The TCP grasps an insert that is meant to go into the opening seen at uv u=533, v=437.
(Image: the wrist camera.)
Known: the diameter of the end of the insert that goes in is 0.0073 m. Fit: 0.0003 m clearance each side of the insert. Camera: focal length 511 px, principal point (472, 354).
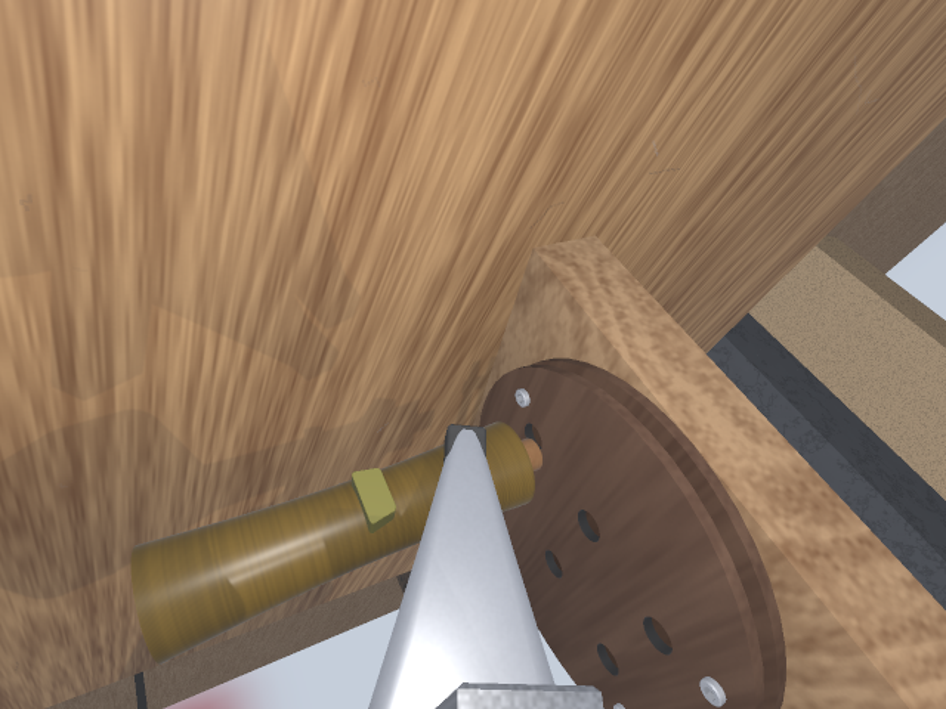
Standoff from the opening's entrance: 10.2 mm
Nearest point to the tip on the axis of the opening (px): (499, 450)
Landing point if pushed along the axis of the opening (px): (570, 438)
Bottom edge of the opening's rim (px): (538, 452)
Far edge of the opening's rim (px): (526, 440)
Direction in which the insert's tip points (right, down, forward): [0.87, -0.23, 0.44]
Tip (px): (533, 453)
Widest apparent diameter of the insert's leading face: 33 px
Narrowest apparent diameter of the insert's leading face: 16 px
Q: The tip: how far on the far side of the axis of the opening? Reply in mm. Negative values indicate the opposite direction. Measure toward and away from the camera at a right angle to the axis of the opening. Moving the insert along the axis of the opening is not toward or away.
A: -16.5
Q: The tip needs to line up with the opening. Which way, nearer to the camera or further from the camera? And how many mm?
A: Further, 16.5 mm
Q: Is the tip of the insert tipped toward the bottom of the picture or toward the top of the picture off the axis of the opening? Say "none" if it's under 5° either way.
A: none
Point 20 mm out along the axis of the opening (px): (465, 463)
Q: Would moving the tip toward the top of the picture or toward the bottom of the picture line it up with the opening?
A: Up
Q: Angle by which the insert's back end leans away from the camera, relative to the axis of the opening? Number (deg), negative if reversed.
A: -1
